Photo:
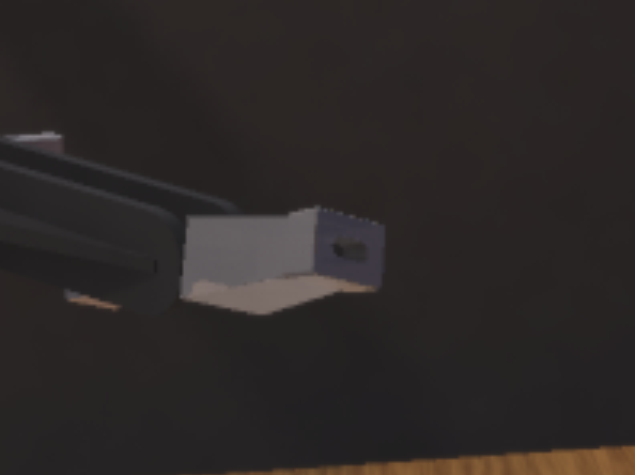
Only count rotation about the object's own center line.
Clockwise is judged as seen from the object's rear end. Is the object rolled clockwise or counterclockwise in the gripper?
counterclockwise
